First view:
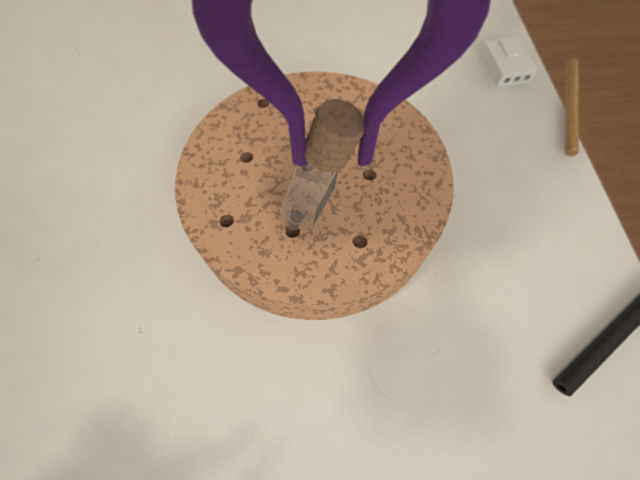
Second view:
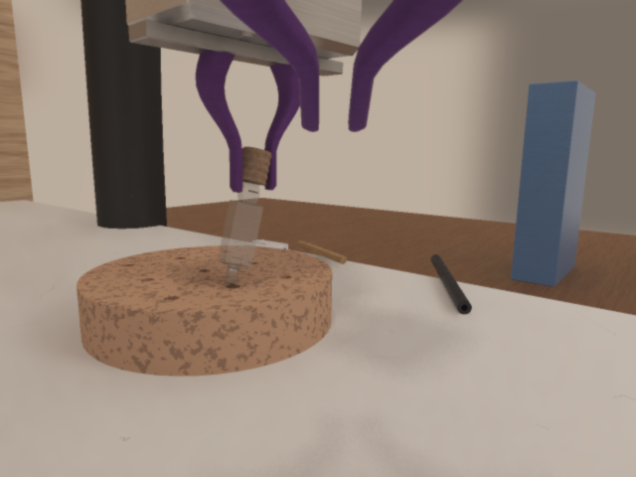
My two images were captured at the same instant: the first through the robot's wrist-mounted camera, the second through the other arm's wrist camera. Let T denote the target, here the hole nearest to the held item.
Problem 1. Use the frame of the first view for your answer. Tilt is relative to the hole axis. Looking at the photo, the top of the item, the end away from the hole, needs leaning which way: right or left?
left
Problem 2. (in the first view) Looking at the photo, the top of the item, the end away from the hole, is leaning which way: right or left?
right
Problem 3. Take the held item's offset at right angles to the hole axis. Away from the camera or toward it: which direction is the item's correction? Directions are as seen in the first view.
Toward the camera.
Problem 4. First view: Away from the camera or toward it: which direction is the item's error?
Away from the camera.
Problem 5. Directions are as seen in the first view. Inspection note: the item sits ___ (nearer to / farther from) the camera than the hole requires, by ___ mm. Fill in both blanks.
Farther from, 2.2 mm
